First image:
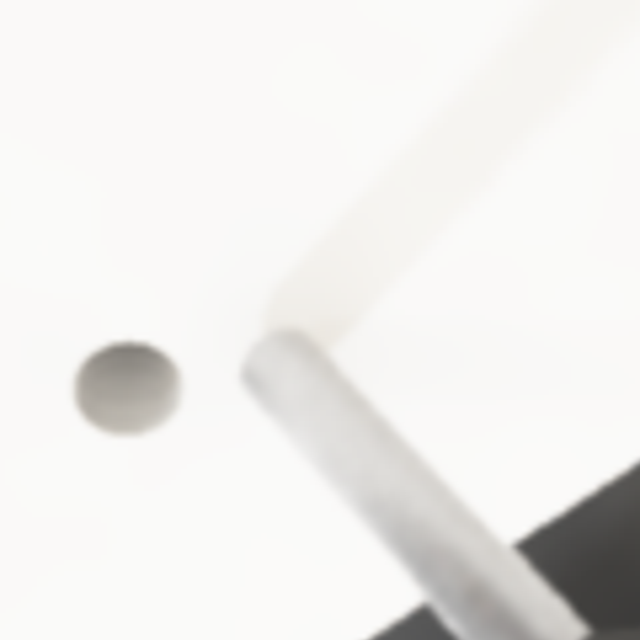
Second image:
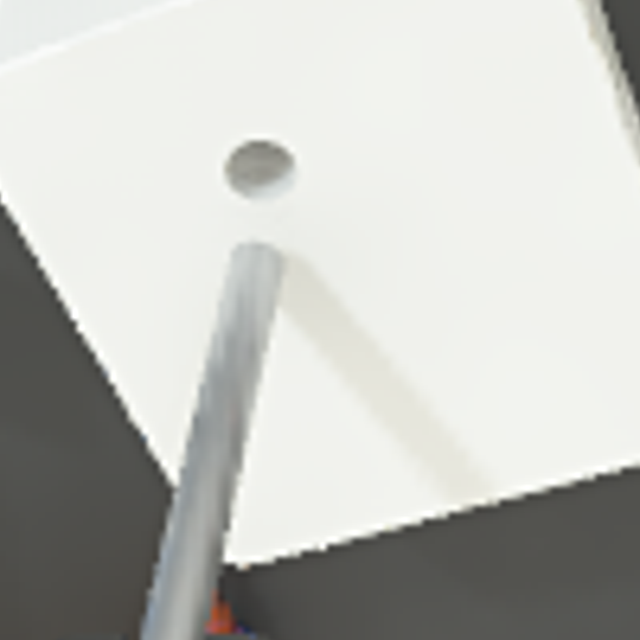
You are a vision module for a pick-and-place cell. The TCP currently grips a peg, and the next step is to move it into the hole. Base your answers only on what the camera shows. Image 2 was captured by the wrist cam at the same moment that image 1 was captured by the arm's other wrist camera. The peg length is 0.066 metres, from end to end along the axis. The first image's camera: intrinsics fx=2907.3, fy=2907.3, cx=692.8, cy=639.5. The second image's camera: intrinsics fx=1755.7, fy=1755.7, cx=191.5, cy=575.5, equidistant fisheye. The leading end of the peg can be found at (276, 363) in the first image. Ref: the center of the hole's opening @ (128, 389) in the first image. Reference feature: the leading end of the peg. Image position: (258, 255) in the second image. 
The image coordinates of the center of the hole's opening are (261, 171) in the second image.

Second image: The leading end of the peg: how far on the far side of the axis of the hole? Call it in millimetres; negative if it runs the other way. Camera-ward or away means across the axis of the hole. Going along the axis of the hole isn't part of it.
10.2
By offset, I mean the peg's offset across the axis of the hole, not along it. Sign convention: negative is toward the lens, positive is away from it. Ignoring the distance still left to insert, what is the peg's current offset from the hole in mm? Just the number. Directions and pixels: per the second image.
10.2
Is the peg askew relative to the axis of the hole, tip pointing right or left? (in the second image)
Right
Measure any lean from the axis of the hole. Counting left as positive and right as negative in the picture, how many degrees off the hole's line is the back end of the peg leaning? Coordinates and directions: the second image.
6°
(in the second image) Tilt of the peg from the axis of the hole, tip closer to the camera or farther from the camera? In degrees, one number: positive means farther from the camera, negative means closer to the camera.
-19
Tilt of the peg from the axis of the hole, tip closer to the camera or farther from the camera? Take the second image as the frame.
Closer
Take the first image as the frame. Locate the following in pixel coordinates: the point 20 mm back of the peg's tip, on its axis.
(415, 515)
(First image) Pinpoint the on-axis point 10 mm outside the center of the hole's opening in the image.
(139, 464)
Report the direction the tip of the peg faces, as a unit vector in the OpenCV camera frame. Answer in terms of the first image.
[-0.54, -0.55, 0.64]
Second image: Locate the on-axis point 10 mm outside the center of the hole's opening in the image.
(255, 222)
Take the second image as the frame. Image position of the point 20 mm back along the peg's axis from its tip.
(224, 408)
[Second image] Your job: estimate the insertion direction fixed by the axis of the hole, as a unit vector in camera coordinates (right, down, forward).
[0.08, -0.70, 0.71]
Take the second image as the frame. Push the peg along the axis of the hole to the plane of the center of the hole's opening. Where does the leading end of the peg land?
(259, 250)
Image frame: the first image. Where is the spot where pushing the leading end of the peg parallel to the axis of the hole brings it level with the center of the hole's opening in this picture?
(274, 356)
